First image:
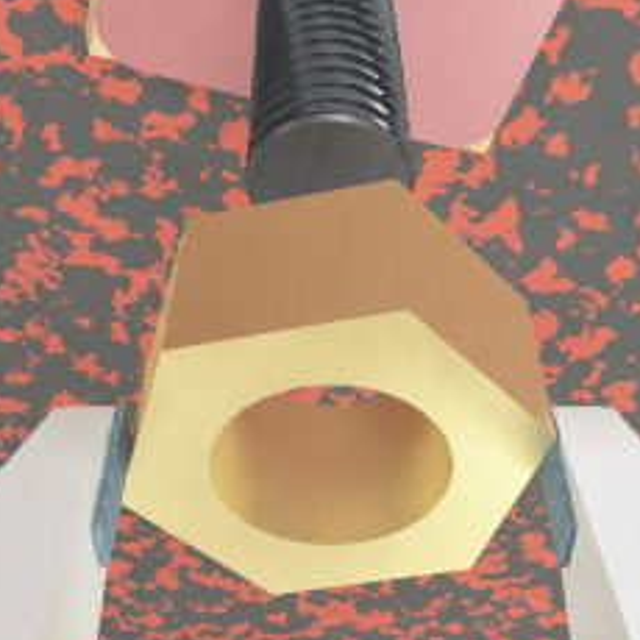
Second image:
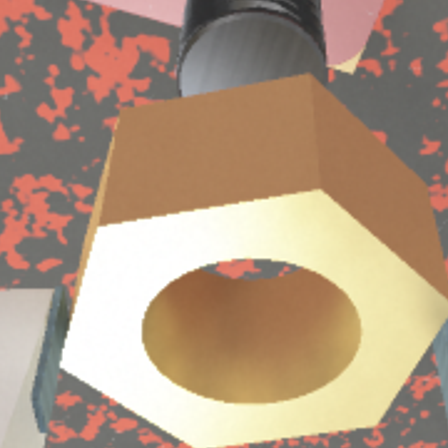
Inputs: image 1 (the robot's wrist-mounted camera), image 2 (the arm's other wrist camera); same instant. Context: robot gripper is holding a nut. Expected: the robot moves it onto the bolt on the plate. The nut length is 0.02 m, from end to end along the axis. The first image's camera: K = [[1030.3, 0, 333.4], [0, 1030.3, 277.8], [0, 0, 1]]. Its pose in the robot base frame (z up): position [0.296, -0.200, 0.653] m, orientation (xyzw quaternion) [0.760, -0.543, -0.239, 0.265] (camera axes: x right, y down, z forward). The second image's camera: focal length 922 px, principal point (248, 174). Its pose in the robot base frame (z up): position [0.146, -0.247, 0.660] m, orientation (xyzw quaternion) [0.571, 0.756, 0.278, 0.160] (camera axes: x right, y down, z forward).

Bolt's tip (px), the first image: (330, 187)
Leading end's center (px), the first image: (331, 331)
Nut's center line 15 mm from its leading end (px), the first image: (331, 430)
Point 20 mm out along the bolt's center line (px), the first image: (332, 288)
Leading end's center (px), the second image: (250, 212)
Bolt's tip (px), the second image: (252, 83)
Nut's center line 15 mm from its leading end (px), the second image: (251, 300)
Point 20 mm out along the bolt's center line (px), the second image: (250, 159)
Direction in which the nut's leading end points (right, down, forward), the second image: [0.00, -0.63, 0.77]
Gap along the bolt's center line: 29.1 mm
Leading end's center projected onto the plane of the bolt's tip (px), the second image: (253, 95)
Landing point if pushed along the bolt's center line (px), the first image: (328, 175)
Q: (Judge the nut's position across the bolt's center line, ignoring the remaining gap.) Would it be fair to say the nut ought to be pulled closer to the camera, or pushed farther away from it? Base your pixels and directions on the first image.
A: pushed
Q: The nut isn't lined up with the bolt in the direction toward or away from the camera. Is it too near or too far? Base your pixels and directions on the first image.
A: Too near
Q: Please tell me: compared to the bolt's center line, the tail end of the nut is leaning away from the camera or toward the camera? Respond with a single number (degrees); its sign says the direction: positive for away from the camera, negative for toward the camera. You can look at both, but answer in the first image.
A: -4
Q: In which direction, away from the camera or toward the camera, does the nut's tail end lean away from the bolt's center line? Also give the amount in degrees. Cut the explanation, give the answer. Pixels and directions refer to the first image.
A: 4° toward
